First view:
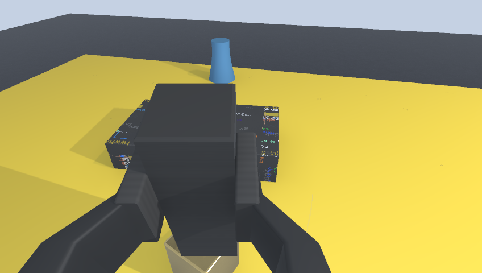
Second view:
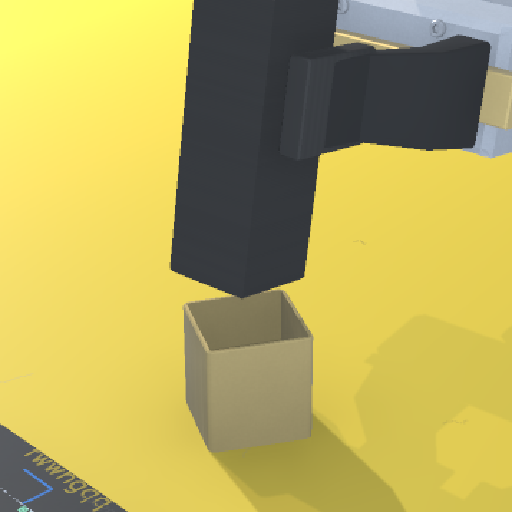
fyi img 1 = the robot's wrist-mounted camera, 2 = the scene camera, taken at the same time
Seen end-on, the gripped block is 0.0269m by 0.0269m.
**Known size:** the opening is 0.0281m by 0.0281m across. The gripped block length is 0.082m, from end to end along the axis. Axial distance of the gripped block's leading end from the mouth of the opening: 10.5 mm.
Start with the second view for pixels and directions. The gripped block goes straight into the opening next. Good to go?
Not yet. Tilt the gripped block's rear end 6 degrees to the left and 8 degrees nearer to the camera, pivoting on its leading end. Twist it 34 degrees clockwise, as seen from its rear end. Move the gripped block 0.26 cm to the right and 0.64 cm nearer to the camera. Then guide it straight in.
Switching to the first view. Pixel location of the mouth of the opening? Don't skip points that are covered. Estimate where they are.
[202, 236]
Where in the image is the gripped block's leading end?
[211, 229]
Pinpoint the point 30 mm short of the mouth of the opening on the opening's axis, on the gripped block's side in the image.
[196, 200]
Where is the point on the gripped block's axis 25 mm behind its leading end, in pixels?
[207, 205]
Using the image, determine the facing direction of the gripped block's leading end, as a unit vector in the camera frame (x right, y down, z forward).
[0.00, 0.71, 0.71]
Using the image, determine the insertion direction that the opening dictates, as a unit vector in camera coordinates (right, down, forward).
[0.00, 0.82, 0.58]
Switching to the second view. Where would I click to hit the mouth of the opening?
[246, 319]
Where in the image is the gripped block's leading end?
[236, 275]
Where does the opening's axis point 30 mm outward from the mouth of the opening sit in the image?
[245, 223]
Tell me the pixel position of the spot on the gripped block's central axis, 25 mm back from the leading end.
[245, 190]
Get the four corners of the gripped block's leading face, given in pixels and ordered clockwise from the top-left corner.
[174, 272], [232, 254], [299, 279], [241, 298]
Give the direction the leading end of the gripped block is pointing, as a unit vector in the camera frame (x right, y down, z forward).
[-0.06, 0.90, 0.42]
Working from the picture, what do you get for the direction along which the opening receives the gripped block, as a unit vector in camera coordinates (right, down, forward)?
[0.06, 0.85, 0.53]
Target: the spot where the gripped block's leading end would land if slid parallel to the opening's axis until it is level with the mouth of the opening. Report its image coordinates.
[237, 308]
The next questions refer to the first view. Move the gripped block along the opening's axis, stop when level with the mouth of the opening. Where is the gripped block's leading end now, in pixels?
[212, 241]
